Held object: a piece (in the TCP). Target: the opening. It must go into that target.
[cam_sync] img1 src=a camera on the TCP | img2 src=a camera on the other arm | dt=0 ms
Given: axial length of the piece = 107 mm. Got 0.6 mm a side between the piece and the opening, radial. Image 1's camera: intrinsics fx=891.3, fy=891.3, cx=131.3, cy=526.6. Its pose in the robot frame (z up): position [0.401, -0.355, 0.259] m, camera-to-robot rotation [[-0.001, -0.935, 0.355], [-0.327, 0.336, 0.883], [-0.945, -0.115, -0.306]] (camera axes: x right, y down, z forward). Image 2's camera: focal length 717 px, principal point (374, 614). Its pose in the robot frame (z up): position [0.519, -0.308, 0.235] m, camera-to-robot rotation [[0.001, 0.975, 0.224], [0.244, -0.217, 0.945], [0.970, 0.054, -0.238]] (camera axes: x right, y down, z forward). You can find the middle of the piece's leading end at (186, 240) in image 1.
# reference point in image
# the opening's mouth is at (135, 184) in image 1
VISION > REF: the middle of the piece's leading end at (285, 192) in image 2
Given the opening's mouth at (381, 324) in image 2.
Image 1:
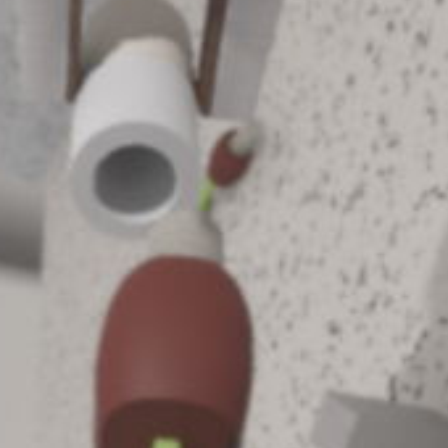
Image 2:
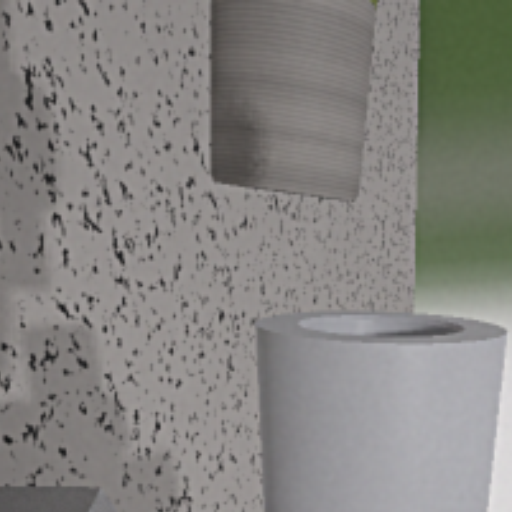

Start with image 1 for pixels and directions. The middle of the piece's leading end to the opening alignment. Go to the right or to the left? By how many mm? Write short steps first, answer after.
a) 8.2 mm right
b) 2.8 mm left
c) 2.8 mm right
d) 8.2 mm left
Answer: Leading end at (186, 240), opening at (135, 184)
Gap along the axis ≈ 10.0 mm
Pushed straight in, it lands at (184, 204)
Its miss has a component of 48.2 px to the right
Scale that way ≈ 5.89 px/mm
Offset = 48.2 / 5.89 = 8.2 mm
Answer: d

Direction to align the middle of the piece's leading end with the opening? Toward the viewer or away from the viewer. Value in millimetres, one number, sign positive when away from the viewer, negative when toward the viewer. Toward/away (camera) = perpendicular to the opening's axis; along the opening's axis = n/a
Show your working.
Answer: Image 1: leading end at (186, 240), opening at (135, 184)
Image 2: leading end at (285, 192), opening at (381, 324)
Let g be the gap along the axis, d the offset away from image 1's camera, and s the offset to the right in image 1
s ≈ 8.2 mm
In image 1 it looks 8.6 mm out along the axis: 0.54 g + 0.84 d - 0.04 s = 8.6
In image 2 it looks 10.3 mm out along the axis: 0.99 g + 0.11 d - 0.02 s = 10.3
Solving: g = 10.1 mm, d = 4.1 mm
Answer: -4.1

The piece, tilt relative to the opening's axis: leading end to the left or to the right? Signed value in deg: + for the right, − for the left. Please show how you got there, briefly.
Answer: Leading end at (186, 240)
30 mm back along its center line: (174, 364)
If it were straight, that would be at (192, 367)
The difference has a component of 17.8 px to the left
At about 6.92 px/mm, that's 17.8 / 6.92 = 2.6 mm
Its rear end leans asin(2.6 / 30) = 5° that way, so its leading end points to the right
Answer: 5

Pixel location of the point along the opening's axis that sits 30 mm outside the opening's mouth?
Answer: (134, 301)

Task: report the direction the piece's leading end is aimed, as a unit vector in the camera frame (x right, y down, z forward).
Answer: [0.09, -0.79, 0.60]

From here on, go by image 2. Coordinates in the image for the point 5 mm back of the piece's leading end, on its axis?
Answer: (288, 122)

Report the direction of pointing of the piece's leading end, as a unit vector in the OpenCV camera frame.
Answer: [-0.12, 0.87, 0.48]

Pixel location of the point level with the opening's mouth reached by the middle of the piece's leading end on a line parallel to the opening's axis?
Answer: (288, 317)
